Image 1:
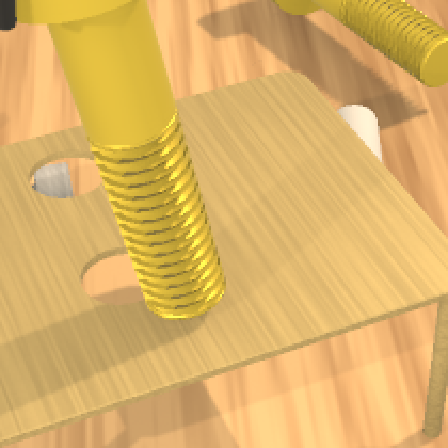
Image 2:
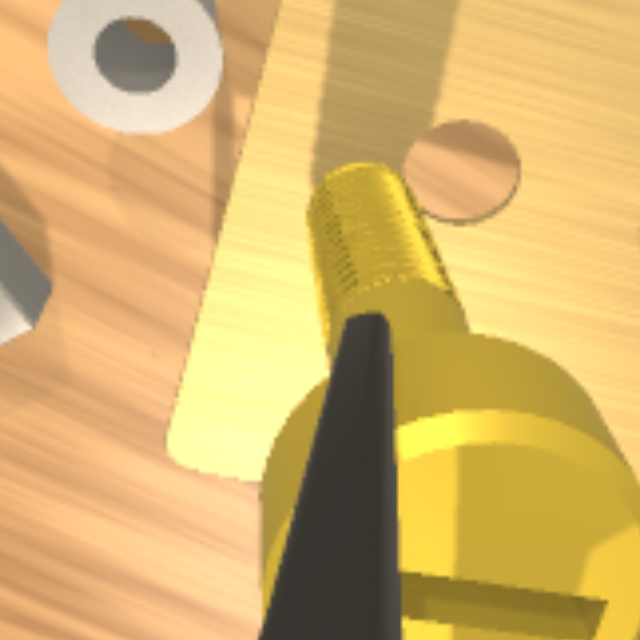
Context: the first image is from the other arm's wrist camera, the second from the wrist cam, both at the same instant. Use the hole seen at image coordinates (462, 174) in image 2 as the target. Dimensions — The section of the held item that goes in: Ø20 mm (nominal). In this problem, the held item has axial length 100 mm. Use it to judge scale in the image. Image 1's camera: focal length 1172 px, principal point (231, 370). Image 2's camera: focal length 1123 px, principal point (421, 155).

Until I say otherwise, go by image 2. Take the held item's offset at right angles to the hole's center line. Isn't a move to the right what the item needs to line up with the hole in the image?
Yes
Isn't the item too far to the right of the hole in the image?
No
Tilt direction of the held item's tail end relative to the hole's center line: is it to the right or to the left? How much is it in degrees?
right, 6°
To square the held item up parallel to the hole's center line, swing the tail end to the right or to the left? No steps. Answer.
left
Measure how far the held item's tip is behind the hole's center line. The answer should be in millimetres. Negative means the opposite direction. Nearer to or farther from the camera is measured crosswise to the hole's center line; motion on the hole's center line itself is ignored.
4.3
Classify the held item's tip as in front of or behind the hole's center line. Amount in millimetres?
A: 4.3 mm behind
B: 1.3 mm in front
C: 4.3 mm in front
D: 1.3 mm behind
A
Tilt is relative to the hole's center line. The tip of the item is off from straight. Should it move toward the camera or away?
toward
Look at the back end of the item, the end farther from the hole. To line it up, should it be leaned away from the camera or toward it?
Away
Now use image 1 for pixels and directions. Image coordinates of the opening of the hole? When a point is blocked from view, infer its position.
(123, 275)
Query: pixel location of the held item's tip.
(186, 292)
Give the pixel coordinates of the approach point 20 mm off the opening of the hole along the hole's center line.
(114, 209)
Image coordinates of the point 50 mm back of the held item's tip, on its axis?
(130, 116)
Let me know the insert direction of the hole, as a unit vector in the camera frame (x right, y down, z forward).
[0.04, 0.69, 0.72]
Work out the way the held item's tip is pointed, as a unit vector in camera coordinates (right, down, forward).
[0.20, 0.67, 0.72]
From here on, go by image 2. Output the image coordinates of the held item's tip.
(362, 212)
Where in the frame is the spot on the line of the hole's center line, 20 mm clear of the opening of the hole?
(472, 230)
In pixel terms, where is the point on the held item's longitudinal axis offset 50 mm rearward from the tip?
(399, 346)
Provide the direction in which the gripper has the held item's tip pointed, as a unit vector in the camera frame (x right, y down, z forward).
[-0.15, -0.31, 0.94]
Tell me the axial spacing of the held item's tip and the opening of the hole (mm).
2.9 mm
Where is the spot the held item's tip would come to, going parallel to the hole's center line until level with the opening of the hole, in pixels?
(361, 205)
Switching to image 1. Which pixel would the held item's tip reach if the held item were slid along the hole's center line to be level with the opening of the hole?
(187, 301)
